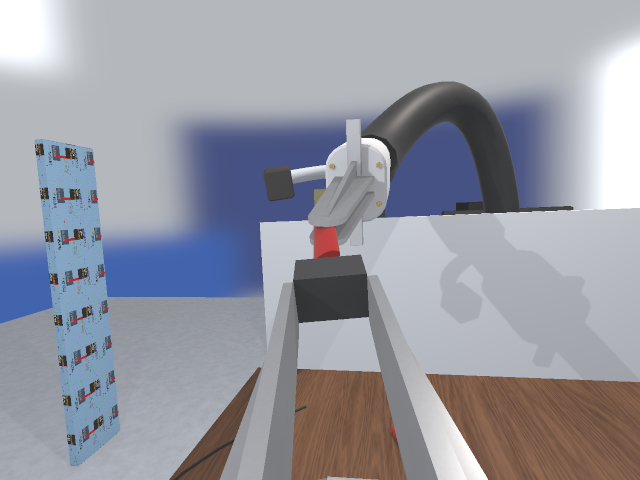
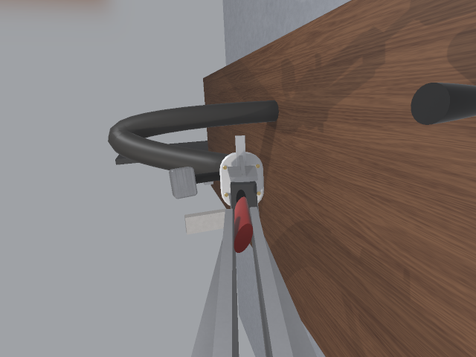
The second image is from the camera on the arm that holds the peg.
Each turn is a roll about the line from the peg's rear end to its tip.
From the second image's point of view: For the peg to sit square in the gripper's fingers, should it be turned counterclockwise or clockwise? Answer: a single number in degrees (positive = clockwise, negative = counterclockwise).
-28
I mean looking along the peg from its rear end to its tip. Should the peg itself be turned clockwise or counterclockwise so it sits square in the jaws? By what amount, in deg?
28 degrees counterclockwise
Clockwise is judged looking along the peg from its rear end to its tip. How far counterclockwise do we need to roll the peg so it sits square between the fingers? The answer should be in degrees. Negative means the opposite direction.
28
